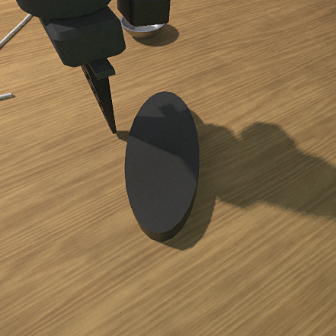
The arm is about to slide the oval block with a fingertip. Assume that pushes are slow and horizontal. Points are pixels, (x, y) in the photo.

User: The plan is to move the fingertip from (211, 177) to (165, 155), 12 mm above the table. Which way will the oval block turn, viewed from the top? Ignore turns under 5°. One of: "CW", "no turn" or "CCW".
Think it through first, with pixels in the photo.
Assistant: In the photo, it goes mostly left.
The center of mass is at (163, 155).
The push's line passes through the center of mass.
Pushing left, through the center of mass, slides it with almost no turn.
Answer: no turn
